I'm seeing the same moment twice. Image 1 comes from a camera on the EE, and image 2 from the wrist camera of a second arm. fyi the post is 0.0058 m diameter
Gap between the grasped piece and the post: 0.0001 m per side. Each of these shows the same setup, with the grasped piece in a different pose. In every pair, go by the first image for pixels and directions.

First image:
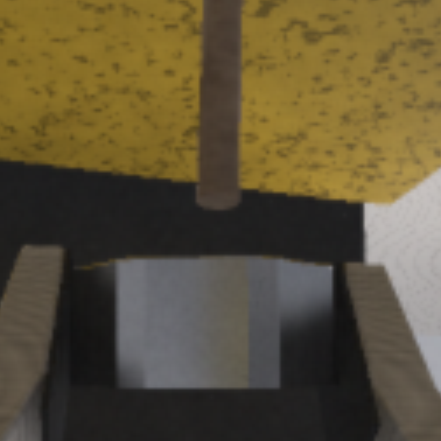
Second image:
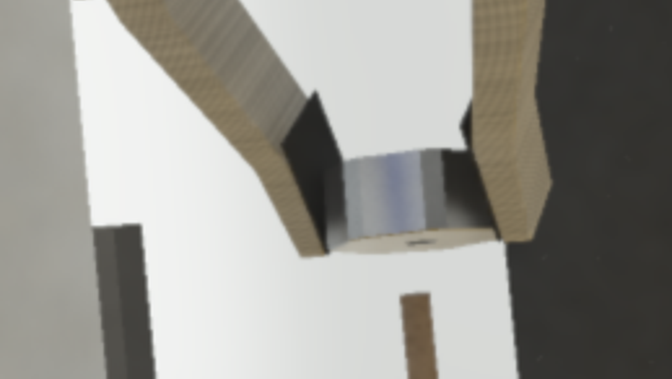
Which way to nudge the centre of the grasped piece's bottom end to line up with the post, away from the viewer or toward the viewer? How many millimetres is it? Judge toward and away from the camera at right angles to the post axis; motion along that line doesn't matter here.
toward, 1.1 mm
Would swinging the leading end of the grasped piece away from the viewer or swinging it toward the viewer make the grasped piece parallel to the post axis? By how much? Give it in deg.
away, 10°

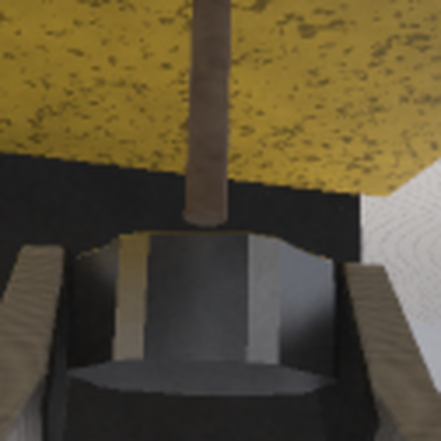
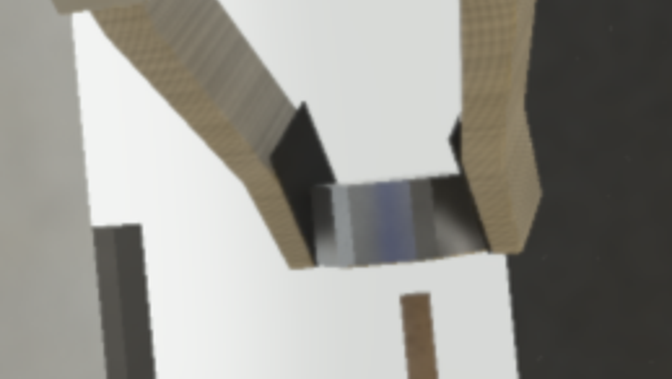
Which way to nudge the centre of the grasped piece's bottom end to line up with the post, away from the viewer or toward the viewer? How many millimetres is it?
0.0 mm
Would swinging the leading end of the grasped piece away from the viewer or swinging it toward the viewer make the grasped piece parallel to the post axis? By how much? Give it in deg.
0°

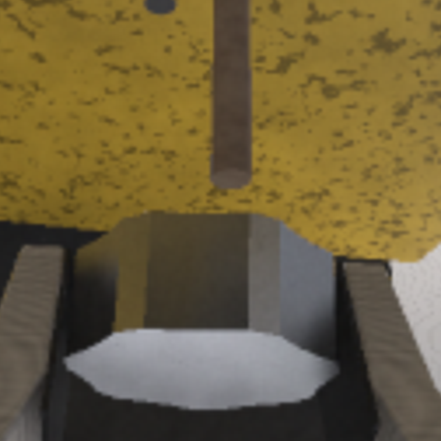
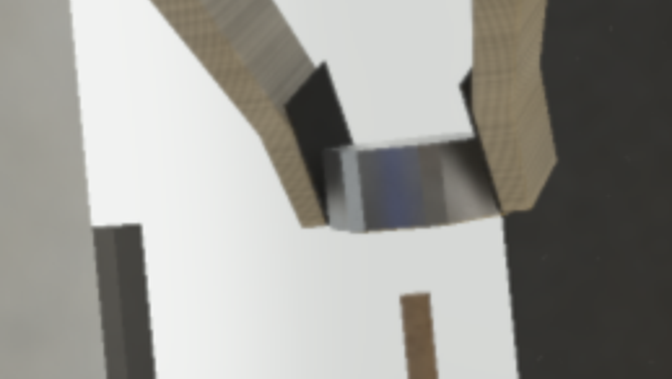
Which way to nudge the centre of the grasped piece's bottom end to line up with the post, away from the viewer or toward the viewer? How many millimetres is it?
away, 0.5 mm
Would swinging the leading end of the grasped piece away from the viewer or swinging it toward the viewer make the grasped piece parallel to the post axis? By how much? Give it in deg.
toward, 2°
